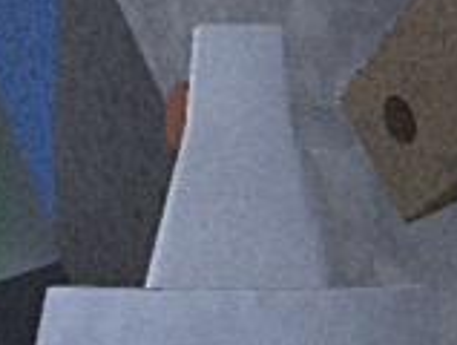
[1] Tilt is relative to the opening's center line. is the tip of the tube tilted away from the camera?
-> yes
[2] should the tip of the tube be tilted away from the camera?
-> no
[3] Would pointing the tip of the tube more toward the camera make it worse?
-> No
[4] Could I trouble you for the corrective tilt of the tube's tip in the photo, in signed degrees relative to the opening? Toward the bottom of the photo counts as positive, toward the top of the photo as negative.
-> -19°
